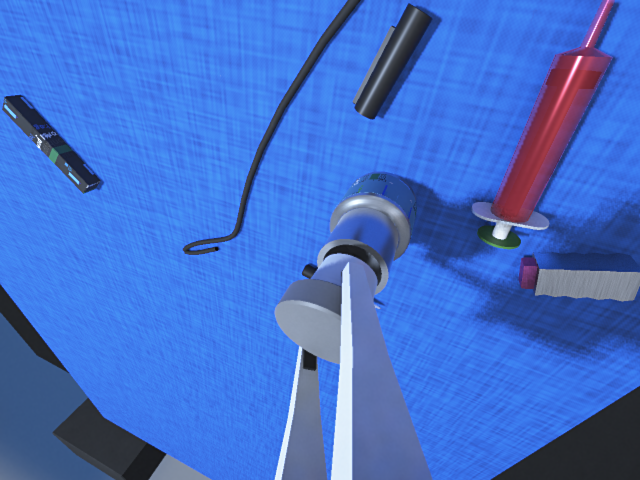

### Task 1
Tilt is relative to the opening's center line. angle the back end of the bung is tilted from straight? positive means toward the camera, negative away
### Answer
-10.9°
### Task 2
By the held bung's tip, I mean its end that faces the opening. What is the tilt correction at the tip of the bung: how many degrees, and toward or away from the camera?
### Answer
10.9° away from the camera
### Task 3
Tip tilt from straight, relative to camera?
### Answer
10.9° toward the camera.
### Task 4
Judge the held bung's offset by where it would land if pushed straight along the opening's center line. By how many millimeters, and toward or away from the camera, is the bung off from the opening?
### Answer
5.3 mm toward the camera.
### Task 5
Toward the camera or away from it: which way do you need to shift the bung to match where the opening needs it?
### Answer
Away
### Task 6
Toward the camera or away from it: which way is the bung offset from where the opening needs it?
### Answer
Toward
